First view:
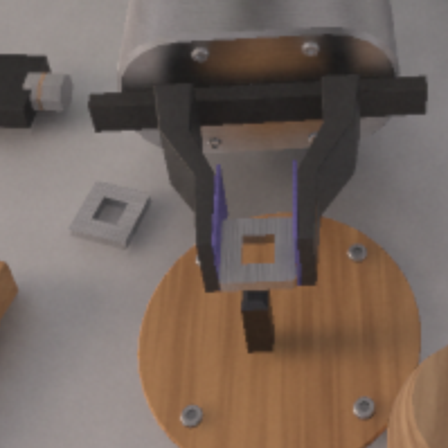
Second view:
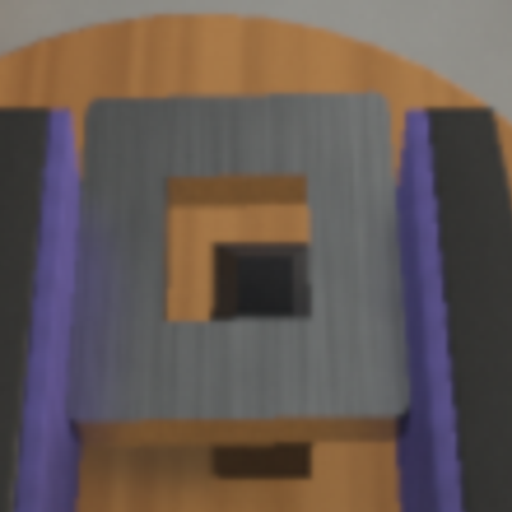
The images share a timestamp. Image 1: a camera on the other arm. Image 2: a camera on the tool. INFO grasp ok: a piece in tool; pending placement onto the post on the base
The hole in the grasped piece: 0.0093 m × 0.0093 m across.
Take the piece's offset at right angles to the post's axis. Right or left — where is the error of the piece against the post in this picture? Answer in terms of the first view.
Right

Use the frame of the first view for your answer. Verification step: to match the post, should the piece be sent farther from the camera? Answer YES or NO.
NO
